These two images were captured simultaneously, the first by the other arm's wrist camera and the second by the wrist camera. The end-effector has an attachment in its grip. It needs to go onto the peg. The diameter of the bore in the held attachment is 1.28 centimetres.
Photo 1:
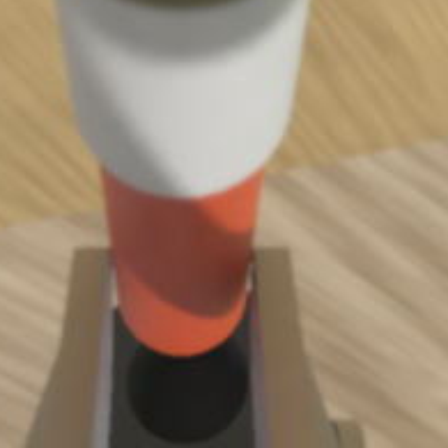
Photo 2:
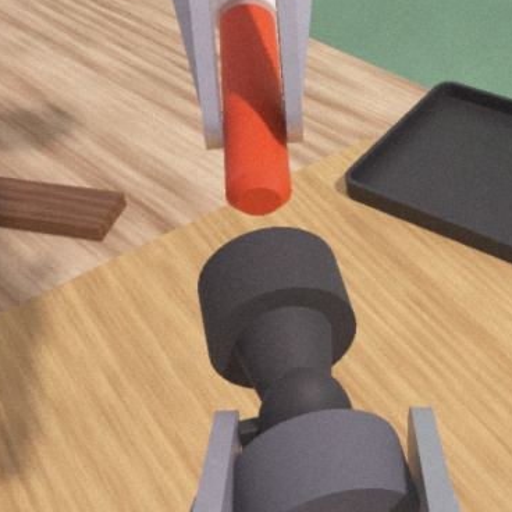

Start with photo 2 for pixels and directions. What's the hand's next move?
Swing the attachment's back end 8 degrees left and 9 degrees to the far side, pivoting on its leading end. Shift the attachment 1 mm left and 4 mm to the far side. Then slide it straight on.
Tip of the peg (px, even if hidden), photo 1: (181, 293)
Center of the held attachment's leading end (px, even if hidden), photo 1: (187, 380)
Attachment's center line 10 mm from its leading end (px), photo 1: (199, 414)
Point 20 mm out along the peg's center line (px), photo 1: (181, 343)
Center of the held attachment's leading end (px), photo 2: (267, 277)
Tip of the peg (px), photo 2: (259, 201)
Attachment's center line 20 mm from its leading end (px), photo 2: (292, 376)
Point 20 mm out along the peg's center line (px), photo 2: (265, 296)
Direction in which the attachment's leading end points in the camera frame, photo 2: [-0.24, -0.59, 0.77]
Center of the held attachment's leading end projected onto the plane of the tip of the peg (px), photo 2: (261, 187)
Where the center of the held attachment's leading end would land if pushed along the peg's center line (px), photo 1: (187, 336)
